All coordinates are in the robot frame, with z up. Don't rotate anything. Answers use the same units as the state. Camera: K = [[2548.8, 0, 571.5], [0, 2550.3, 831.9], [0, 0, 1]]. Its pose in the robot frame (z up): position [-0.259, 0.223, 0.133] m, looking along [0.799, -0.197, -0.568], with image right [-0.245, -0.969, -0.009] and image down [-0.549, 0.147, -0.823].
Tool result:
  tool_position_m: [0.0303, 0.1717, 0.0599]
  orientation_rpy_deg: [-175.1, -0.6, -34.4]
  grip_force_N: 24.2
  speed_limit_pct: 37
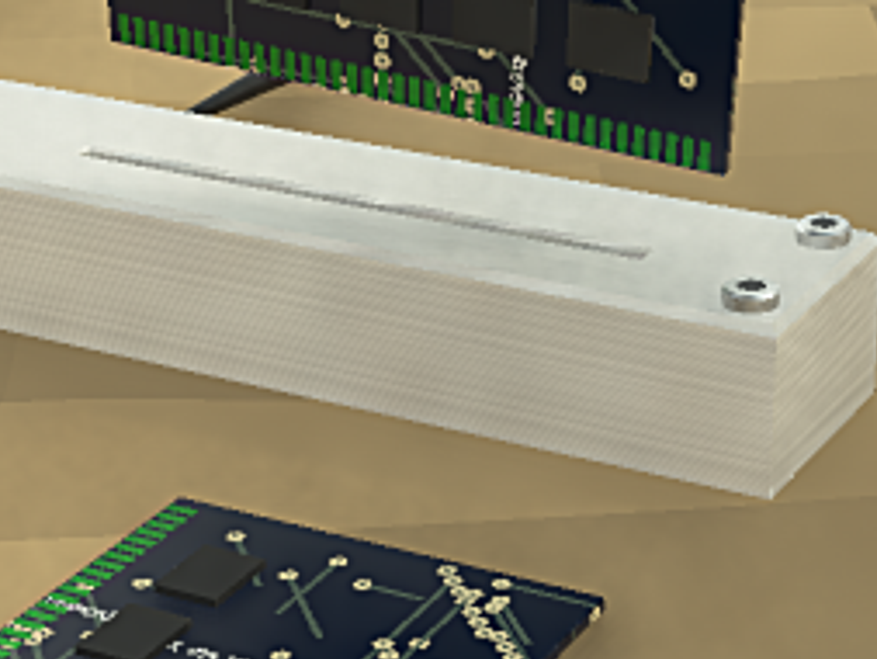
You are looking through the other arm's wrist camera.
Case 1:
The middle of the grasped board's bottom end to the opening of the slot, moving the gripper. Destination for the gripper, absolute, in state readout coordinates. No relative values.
[0.0332, 0.1793, 0.0481]
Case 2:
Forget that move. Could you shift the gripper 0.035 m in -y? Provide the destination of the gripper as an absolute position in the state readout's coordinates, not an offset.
[0.0303, 0.1367, 0.0599]
